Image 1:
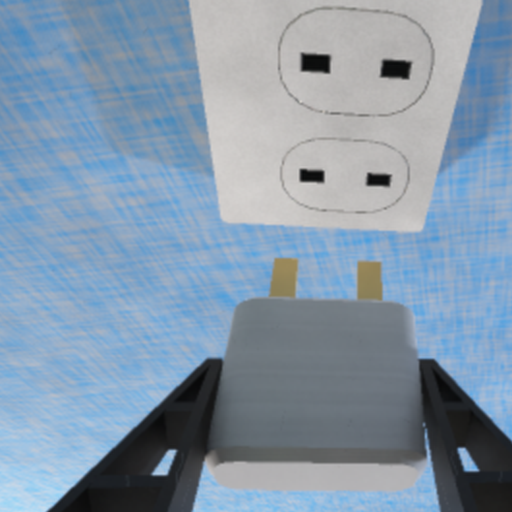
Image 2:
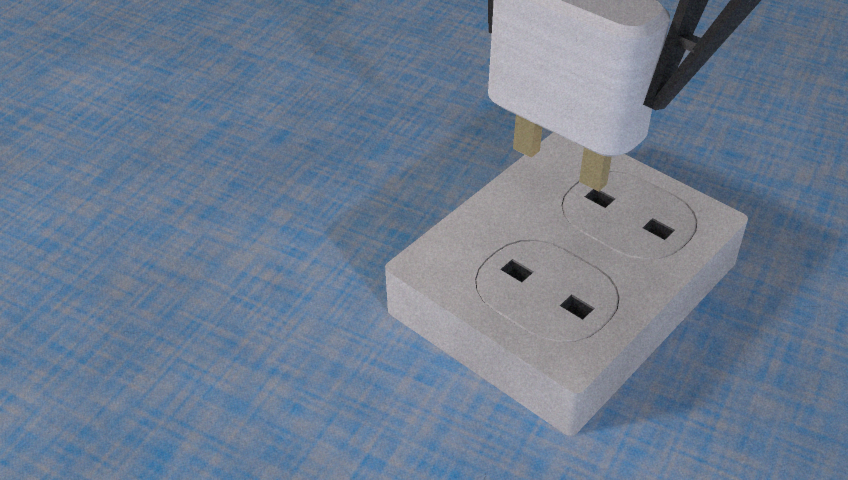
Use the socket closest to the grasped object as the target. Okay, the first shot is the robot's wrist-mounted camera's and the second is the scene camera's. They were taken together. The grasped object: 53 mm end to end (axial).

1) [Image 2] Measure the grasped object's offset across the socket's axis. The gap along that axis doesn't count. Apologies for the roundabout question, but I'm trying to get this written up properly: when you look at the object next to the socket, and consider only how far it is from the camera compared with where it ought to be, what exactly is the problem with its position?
It's too far from the camera

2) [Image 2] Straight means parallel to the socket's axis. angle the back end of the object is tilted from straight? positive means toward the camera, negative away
-2°

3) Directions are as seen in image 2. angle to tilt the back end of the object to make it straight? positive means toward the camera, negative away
+2°

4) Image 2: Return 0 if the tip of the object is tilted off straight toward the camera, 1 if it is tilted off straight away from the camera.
0
